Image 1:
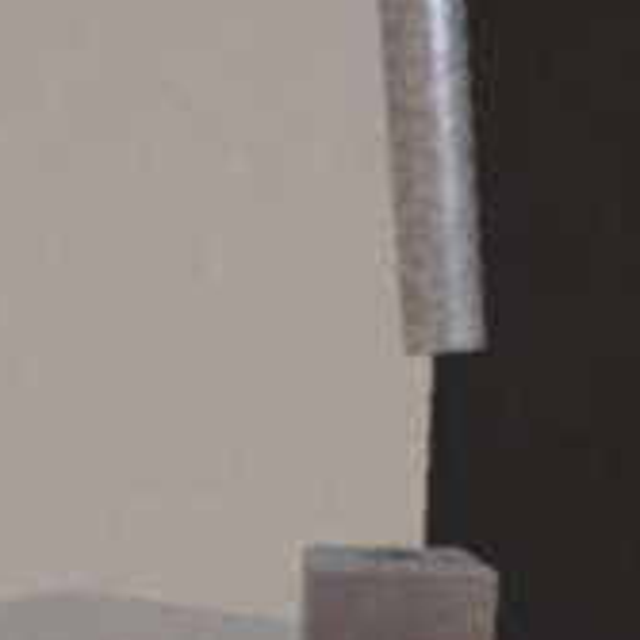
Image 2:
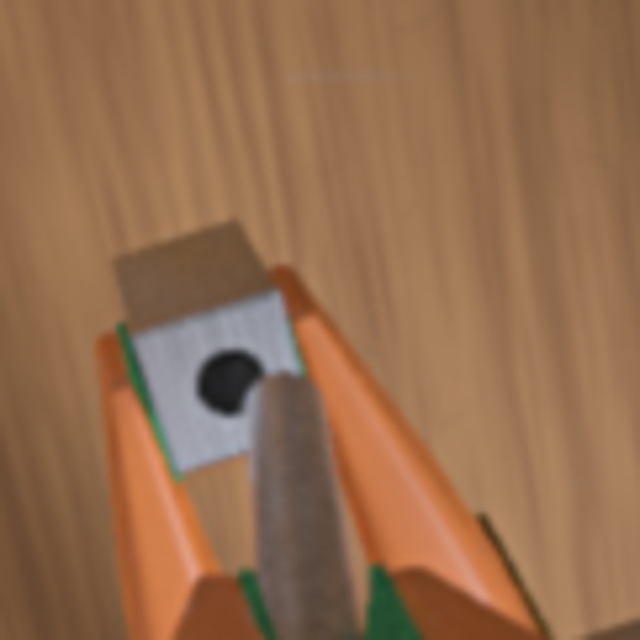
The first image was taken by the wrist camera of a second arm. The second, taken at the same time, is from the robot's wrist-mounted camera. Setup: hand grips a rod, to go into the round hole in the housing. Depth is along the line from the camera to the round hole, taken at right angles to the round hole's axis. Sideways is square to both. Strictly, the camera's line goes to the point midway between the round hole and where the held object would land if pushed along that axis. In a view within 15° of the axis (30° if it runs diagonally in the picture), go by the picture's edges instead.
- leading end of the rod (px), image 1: [443, 351]
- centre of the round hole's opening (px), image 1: [399, 555]
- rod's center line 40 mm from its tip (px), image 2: [308, 606]
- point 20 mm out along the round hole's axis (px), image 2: [258, 450]
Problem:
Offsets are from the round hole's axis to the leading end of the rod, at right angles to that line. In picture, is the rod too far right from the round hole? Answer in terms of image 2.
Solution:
Yes
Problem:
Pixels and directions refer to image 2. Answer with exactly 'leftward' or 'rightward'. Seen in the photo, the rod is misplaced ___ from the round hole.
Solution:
rightward
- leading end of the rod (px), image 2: [285, 407]
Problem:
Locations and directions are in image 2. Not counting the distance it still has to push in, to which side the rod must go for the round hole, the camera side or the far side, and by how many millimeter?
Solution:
To the far side, 2.7 mm.
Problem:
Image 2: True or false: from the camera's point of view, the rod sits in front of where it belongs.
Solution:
True
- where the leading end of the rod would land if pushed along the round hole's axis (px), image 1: [432, 552]
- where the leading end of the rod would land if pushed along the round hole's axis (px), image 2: [255, 346]
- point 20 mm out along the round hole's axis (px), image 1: [410, 342]
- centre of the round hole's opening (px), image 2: [231, 382]
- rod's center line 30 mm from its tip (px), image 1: [421, 17]
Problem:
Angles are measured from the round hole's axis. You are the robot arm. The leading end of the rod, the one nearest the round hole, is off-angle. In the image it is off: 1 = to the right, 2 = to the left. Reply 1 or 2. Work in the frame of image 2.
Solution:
1
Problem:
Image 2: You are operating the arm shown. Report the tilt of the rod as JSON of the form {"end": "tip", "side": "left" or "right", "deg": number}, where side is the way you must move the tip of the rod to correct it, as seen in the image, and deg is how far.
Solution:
{"end": "tip", "side": "left", "deg": 7}
